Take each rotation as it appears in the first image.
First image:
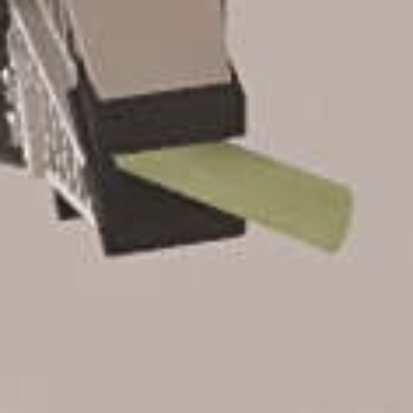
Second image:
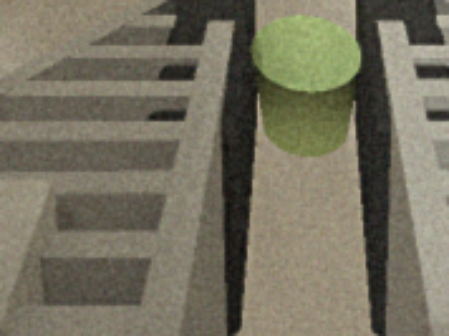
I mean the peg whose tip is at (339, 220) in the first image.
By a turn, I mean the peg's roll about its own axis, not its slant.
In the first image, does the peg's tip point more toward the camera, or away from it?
Toward
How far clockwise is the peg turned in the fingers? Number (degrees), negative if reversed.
-8.5
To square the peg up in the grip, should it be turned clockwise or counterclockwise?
Clockwise
